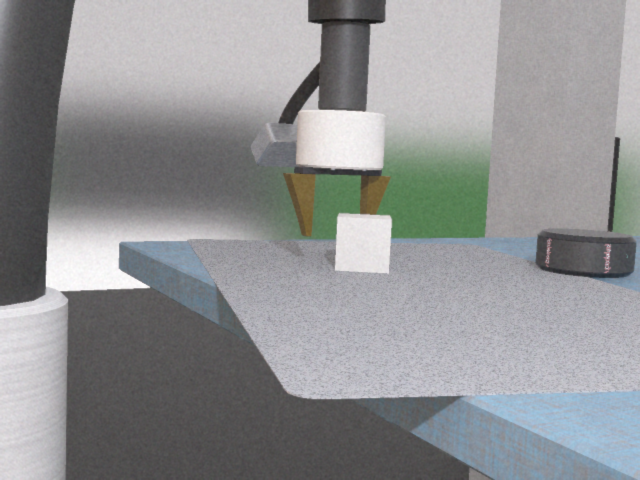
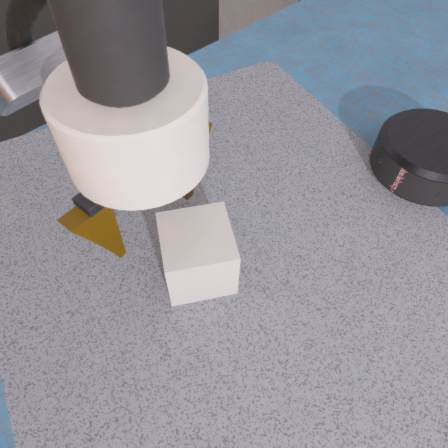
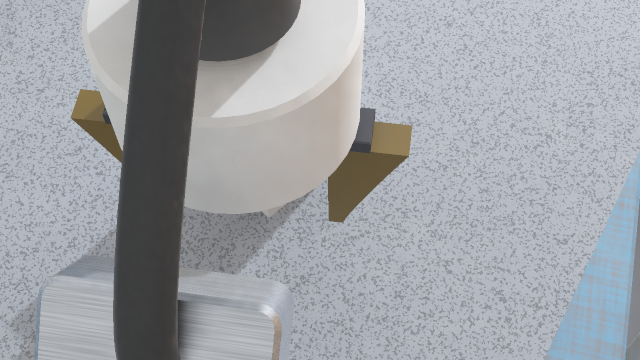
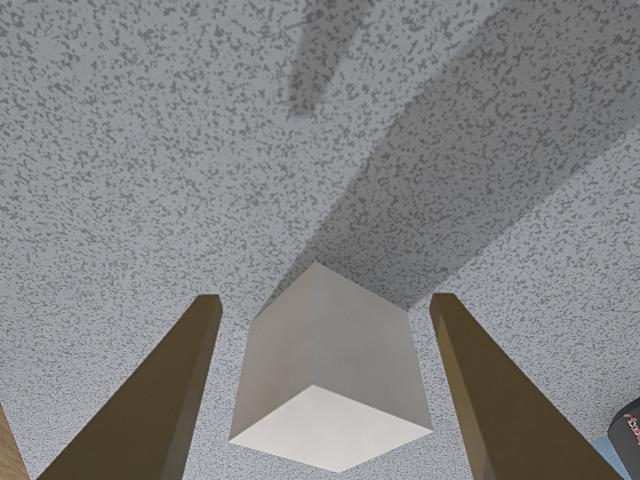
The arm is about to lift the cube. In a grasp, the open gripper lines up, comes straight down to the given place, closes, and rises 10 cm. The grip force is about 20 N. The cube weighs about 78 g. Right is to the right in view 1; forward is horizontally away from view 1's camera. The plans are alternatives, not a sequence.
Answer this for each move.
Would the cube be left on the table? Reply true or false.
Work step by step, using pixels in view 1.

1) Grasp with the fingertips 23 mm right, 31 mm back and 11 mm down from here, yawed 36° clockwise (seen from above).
Open fingertips: (329, 252) and (397, 255)
Their height above the table: 12 mm
Way in: clear.
The fingers overlap it by 32 mm from their tips.
Width at the pads: 44 mm
Once gripped, the pads press on it head-on.
Weight: about 78 g
Center of mass: (363, 242), 1 mm horizontally from the middle of where it's gripped
The pads can hold that.
Answer: false

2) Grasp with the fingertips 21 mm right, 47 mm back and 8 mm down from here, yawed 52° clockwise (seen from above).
Open fingertips: (328, 248) and (396, 254)
Their height above the table: 16 mm
Way in: clear.
The fingers overlap it by 28 mm from their tips.
Width at the pads: 46 mm
Once gripped, the pads press on it about 5° from head-on.
Weight: about 78 g
Center of mass: (363, 242), 17 mm horizontally from the middle of where it's gripped
The pads can hold that.
Answer: false

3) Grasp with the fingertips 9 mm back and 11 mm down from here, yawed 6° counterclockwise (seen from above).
Open fingertips: (310, 250) and (359, 247)
Their height above the table: 13 mm
Way in: clear.
The fingers overlap it by 31 mm from their tips.
They meet a corner or a slope.
That's too steep for friction to hold.
Answer: true

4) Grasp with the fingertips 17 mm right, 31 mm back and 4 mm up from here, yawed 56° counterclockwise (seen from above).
Open fingertips: (354, 232) and (358, 239)
Their height above the table: 27 mm
Way in: clear.
The fingers overlap it by 17 mm from their tips.
Width at the pads: 44 mm
Once gripped, the pads press on it head-on.
Weight: about 78 g
Center of mass: (363, 242), 6 mm horizontally from the middle of where it's gripped
The pads can hold that.
Answer: false

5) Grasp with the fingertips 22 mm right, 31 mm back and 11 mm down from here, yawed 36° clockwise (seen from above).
Open fingertips: (328, 251) and (396, 254)
Their height above the table: 13 mm
Way in: clear.
The fingers overlap it by 31 mm from their tips.
Width at the pads: 44 mm
Once gripped, the pads press on it head-on.
Weight: about 78 g
Center of mass: (363, 242), 1 mm horizontally from the middle of where it's gripped
The pads can hold that.
Answer: false

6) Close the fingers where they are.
Open fingertips: (308, 236) and (361, 234)
Their height above the table: 24 mm
Way in: clear.
Between the pads: nothing. They close 4 mm to the side of it.
Answer: true

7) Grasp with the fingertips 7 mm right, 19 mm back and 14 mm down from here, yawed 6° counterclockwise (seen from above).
Open fingertips: (318, 255) and (367, 252)
Their height above the table: 10 mm
Way in: clear.
The fingers overlap it by 34 mm from their tips.
They meet a corner or a slope.
That's too steep for friction to hold.
Answer: true

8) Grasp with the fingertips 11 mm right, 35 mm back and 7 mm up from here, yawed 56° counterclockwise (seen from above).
Open fingertips: (348, 228) and (351, 234)
Their height above the table: 31 mm
Way in: clear.
The fingers overlap it by 13 mm from their tips.
Width at the pads: 44 mm
Once gripped, the pads press on it head-on.
Weight: about 78 g
Center of mass: (363, 242), 12 mm horizontally from the middle of where it's gripped
The pads can hold that.
Answer: false
